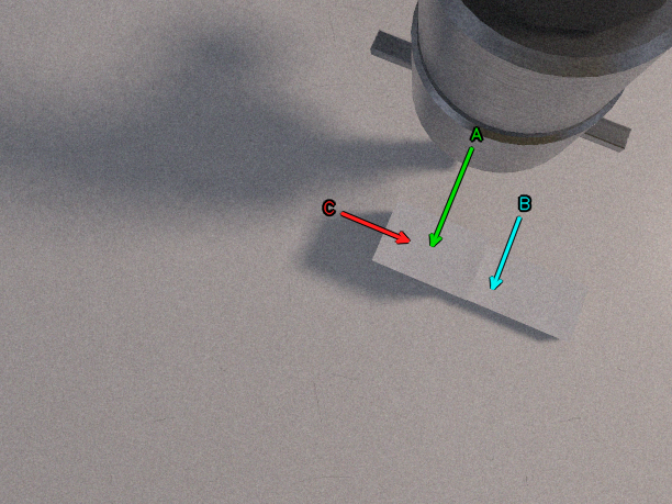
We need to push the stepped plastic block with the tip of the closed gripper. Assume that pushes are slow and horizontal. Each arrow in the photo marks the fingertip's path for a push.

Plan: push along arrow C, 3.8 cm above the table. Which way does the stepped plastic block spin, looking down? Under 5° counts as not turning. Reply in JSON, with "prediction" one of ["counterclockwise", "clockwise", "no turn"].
{"prediction": "no turn"}
